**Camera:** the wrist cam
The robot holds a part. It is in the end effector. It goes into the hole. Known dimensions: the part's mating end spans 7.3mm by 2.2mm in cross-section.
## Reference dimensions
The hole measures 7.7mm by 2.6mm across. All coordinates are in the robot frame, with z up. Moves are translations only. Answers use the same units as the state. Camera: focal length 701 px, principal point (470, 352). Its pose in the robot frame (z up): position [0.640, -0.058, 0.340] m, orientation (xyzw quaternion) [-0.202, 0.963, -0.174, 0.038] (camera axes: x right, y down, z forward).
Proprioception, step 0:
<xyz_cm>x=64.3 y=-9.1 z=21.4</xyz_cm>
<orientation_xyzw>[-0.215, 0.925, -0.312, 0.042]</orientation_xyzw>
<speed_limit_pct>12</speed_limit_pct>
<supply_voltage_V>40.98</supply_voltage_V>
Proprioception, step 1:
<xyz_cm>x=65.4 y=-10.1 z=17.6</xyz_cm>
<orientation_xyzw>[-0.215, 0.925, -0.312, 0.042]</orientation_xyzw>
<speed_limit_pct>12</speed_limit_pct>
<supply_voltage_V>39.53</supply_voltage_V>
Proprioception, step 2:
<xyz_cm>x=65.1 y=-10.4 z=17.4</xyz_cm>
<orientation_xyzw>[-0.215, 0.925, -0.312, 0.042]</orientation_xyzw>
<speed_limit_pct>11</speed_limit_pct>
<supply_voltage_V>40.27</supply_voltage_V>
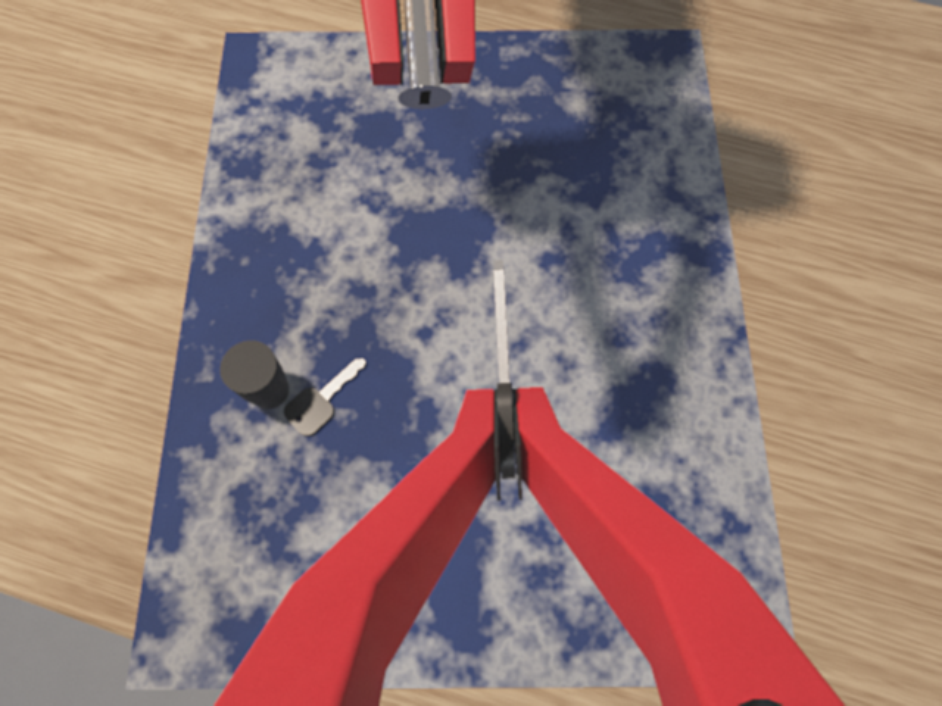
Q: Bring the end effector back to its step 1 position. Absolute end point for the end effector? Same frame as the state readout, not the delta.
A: x=65.4 y=-10.1 z=17.6
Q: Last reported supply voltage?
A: 40.27 V
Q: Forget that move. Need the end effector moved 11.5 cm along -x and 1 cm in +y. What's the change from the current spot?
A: x=-11.5 y=1.0 z=0.0
